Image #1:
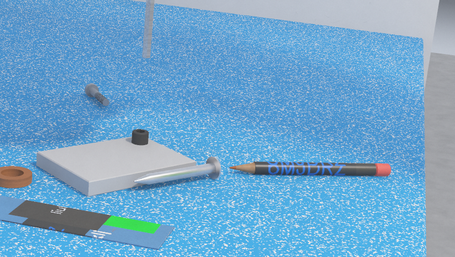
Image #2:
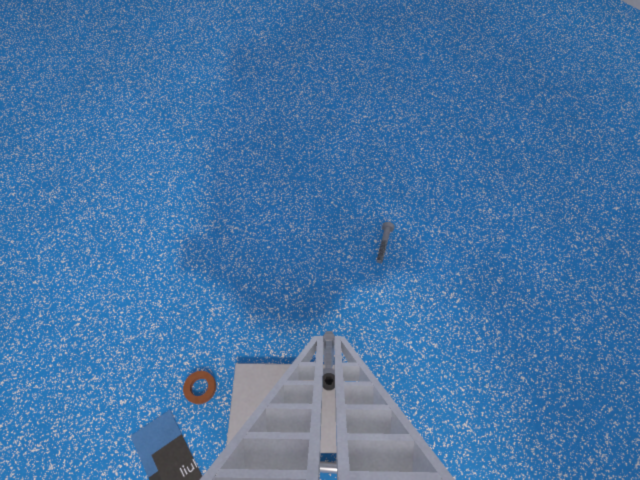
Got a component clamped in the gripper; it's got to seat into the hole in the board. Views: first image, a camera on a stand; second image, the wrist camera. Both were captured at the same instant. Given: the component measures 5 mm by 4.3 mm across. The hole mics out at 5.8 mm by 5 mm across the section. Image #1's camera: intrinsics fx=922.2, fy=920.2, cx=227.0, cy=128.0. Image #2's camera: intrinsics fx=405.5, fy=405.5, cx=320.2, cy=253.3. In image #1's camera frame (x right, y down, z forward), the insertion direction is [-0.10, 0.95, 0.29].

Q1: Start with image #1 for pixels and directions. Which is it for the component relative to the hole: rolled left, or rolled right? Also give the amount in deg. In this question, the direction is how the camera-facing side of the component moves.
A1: Unclear from this view: somewhere between 11° left and 19° right. I'd look again from closer, or from another side.
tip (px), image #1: [146, 57]
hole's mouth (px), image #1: [140, 131]
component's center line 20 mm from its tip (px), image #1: [148, 23]
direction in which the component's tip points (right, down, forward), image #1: [-0.10, 0.95, 0.29]
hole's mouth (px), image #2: [329, 380]
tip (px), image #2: [328, 364]
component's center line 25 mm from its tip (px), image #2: [328, 352]
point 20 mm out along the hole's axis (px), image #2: [328, 373]
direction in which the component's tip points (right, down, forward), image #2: [0.02, 0.47, 0.88]
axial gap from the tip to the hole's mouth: 45 mm
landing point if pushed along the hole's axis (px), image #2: [328, 381]
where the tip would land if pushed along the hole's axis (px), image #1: [140, 131]
